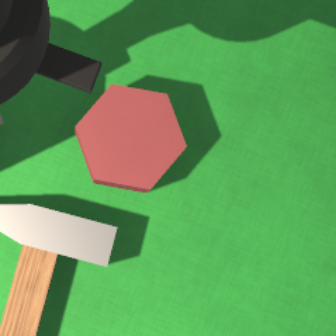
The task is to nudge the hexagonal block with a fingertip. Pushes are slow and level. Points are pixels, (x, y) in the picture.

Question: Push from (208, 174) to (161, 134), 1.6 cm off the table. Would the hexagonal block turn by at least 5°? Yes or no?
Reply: Yes
